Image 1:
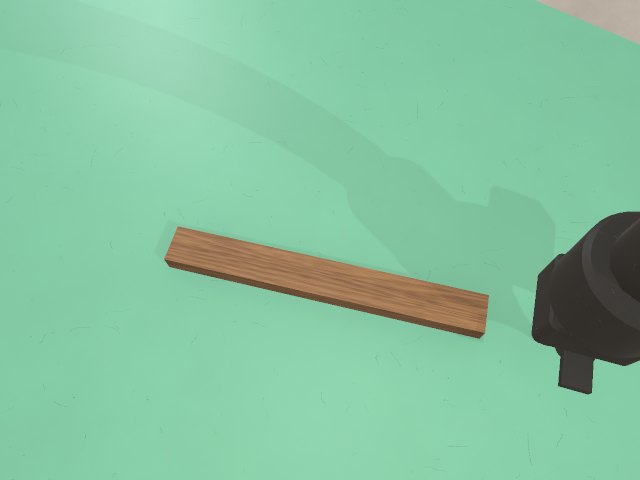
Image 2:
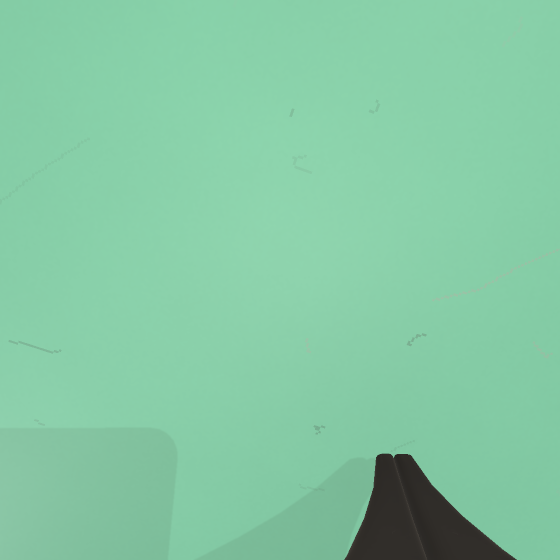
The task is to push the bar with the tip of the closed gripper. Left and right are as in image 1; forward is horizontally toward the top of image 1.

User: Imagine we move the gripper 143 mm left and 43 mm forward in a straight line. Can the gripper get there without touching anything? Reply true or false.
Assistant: false
